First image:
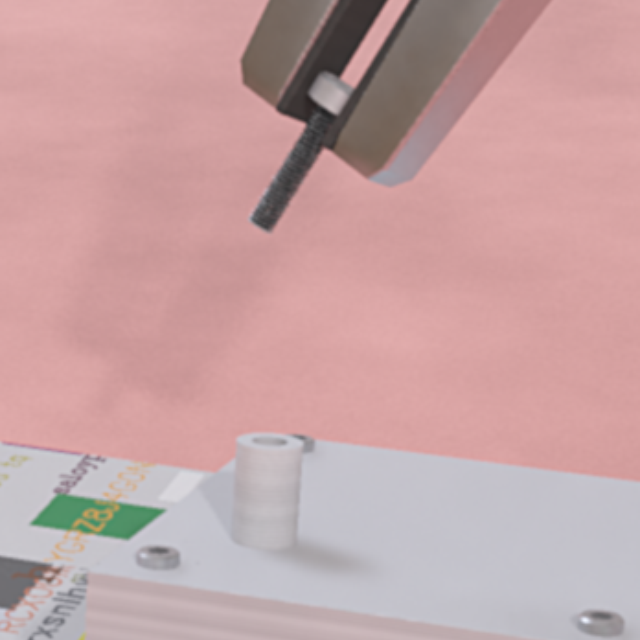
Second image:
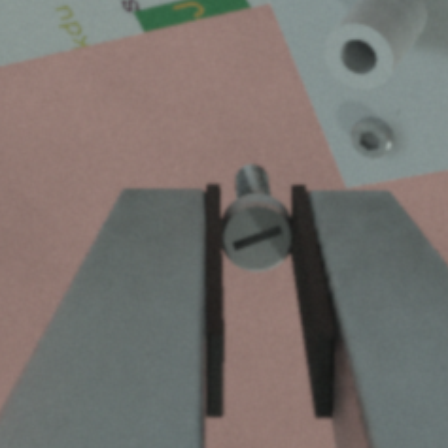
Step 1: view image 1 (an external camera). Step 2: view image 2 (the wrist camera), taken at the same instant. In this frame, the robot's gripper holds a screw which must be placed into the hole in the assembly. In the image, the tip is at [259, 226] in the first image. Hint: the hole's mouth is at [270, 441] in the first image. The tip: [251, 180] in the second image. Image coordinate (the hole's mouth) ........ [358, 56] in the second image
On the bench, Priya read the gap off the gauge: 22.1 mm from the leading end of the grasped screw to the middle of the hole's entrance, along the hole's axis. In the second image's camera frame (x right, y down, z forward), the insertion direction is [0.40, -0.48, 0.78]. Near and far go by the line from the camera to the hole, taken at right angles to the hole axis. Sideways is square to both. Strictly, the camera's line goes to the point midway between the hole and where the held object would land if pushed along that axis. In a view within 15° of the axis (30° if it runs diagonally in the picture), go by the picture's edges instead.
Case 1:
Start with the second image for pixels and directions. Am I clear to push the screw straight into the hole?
Not yet. Tilt the screw's tail end 11° left and 26° farther from the camera, pivoting on its tip. Shift the screw 1 mm right and 2 mm closer to the camera. Then slide it straight in.
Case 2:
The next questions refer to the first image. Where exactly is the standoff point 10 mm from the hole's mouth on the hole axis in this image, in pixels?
[276, 346]
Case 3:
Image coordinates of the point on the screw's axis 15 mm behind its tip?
[339, 97]
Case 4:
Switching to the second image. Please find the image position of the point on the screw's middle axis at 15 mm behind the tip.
[256, 232]
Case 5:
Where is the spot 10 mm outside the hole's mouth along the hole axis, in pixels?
[321, 104]
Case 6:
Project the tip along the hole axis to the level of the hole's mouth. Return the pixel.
[339, 67]
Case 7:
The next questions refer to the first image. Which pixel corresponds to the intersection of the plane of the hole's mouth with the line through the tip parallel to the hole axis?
[246, 440]
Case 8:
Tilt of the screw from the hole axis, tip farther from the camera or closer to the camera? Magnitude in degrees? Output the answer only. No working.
Farther, 2°
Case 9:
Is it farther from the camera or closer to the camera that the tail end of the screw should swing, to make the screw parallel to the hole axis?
Farther
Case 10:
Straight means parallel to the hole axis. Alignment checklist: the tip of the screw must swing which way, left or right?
right
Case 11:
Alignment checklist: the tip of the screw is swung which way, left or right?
left
